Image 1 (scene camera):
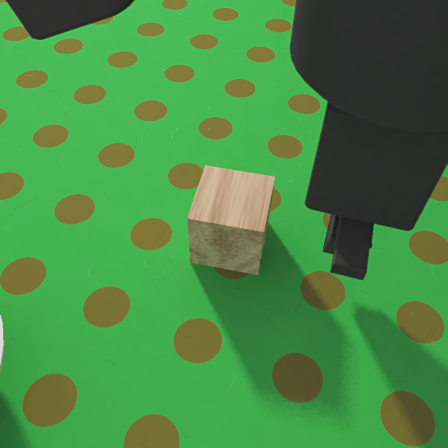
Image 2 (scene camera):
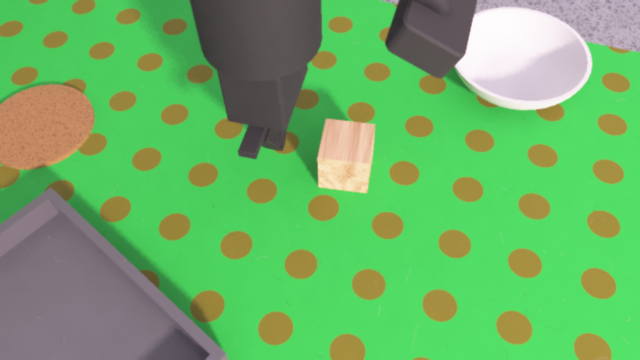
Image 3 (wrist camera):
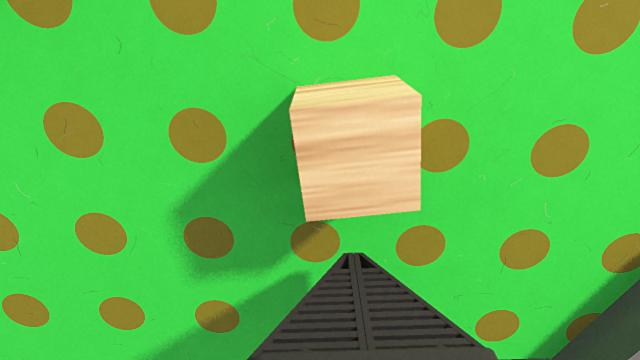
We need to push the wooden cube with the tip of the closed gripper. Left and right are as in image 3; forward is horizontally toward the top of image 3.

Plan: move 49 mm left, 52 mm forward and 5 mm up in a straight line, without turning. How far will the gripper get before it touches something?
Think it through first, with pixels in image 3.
Path of the gripper's tip: [353, 264] to [215, 150]
Height above the table: 15 mm to 20 mm
After 38 mm, a finger hits the wooden cube at [306, 220].
Answer: About 38 mm
